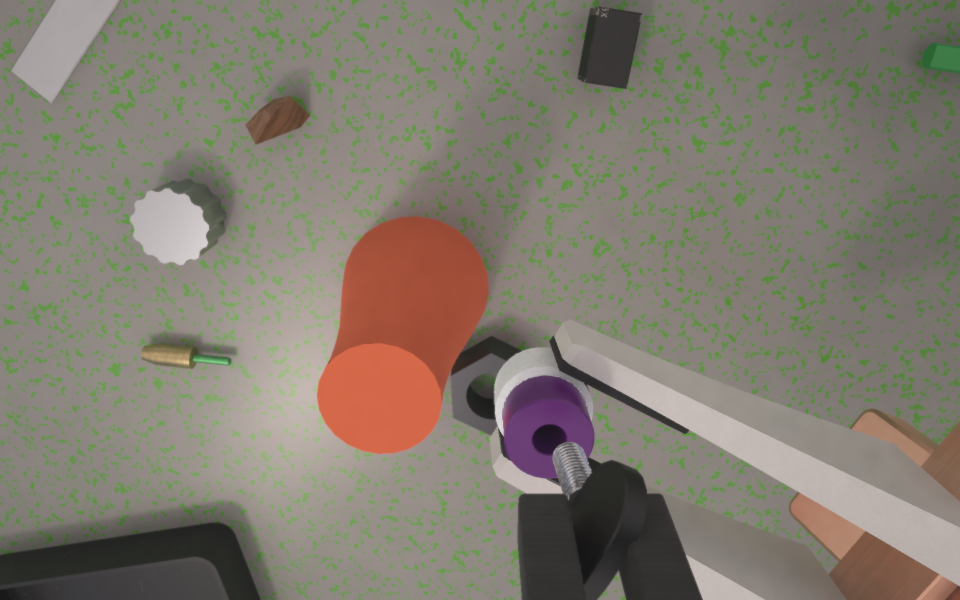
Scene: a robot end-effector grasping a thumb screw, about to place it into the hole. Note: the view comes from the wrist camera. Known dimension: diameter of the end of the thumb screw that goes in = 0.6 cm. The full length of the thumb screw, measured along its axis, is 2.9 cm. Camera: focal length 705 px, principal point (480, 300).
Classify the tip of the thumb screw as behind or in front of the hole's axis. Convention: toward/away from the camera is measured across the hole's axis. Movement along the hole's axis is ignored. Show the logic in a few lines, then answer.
Tip at (568, 455), hole at (549, 440)
Gap along the axis ≈ 9.2 mm
Pushed straight in, it lands at (562, 430)
Its miss has a component of 6.8 px toward the viewer
Scale that way ≈ 4.58 px/mm
Offset = 6.8 / 4.58 = 1.5 mm
Answer: in front

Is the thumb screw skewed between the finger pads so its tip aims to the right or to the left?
left

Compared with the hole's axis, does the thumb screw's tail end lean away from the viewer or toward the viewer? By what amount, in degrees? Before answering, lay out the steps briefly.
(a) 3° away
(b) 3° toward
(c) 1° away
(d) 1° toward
If it were straight, the thumb screw would be seen about 31° from end-on
It's seen about 34° from end-on
Its tail end leans 34 - 31 = 3° away from the viewer, so its tip points toward the viewer
Answer: a

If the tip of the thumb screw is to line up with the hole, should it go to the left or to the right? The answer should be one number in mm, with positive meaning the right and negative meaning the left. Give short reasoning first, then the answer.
Tip at (568, 455), hole at (549, 440)
Gap along the axis ≈ 9.2 mm
Pushed straight in, it lands at (562, 430)
Its miss has a component of 14.5 px to the right
Scale that way ≈ 5.16 px/mm
Offset = 14.5 / 5.16 = 2.8 mm
Answer: -2.8
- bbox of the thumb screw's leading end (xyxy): [552, 441, 583, 469]
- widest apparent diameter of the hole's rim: 34 px
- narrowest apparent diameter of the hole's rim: 30 px
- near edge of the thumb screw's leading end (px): (565, 441)
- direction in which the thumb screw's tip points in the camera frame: [-0.07, -0.33, 0.94]
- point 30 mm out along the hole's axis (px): (567, 537)
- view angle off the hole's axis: 30°
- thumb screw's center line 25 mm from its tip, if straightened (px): (588, 543)
